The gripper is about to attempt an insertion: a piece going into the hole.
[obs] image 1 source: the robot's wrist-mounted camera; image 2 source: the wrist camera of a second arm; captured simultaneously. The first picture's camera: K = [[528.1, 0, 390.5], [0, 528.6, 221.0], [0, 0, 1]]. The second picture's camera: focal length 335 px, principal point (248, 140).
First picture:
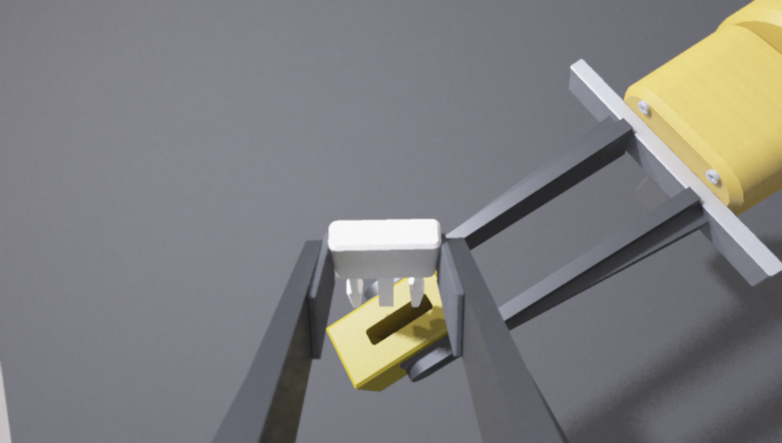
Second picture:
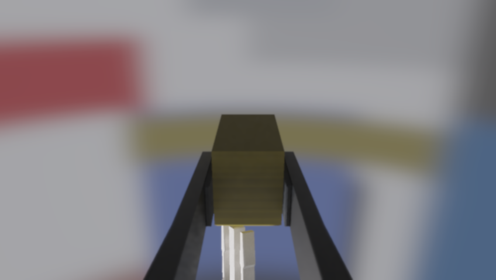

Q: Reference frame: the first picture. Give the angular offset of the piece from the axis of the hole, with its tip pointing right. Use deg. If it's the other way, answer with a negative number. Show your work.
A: Tip at (386, 299)
50 mm back along its center line: (384, 235)
If it were straight, that would be at (330, 263)
The difference has a component of 50.5 px right
At about 3.65 px/mm, that's 50.5 / 3.65 = 13.8 mm
Its tail end leans asin(13.8 / 50) = 16° that way, so its tip points left
Answer: -16

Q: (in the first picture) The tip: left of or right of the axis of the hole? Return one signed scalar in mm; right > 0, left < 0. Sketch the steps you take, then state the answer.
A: Tip at (386, 299), hole at (398, 319)
Gap along the axis ≈ 12.4 mm
Pushed straight in, it lands at (395, 306)
Its miss has a component of 3.0 px left
Scale that way ≈ 2.65 px/mm
Offset = 3.0 / 2.65 = 1.1 mm
Answer: -1.1

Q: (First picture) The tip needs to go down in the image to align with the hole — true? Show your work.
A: Tip at (386, 299), hole at (398, 319)
Gap along the axis ≈ 12.4 mm
Pushed straight in, it lands at (395, 306)
Its miss has a component of 13.3 px up in the image
Scale that way ≈ 2.75 px/mm
Offset = 13.3 / 2.75 = 4.8 mm
Answer: yes

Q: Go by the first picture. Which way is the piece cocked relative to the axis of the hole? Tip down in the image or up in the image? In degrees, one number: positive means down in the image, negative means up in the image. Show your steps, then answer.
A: Tip at (386, 299)
50 mm back along its center line: (384, 235)
If it were straight, that would be at (330, 263)
The difference has a component of 26.2 px up in the image
At about 3.7 px/mm, that's 26.2 / 3.7 = 7.1 mm
Its tail end leans asin(7.1 / 50) = 8° that way, so its tip points down in the image
Answer: 8

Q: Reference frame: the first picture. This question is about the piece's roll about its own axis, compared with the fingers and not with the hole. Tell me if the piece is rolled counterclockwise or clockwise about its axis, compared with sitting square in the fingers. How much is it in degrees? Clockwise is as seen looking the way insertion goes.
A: 0°

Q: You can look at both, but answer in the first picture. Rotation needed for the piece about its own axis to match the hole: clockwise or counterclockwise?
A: counterclockwise

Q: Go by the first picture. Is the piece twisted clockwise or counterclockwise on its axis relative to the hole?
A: clockwise
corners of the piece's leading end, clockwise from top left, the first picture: (353, 292), (418, 291), (419, 306), (353, 308)
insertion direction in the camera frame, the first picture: [0.28, 0.32, 0.91]
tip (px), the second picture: (236, 225)
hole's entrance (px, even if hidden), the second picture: (247, 199)
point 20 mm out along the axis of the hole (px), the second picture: (247, 238)
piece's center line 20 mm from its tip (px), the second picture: (237, 270)
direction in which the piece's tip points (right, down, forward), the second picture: [-0.01, -1.00, -0.04]
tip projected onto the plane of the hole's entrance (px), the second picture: (236, 201)

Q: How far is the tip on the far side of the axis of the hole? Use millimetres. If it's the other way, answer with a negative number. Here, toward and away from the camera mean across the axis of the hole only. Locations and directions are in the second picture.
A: -1.3

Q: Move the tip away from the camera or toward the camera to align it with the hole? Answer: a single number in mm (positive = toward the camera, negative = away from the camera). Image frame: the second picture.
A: -1.3
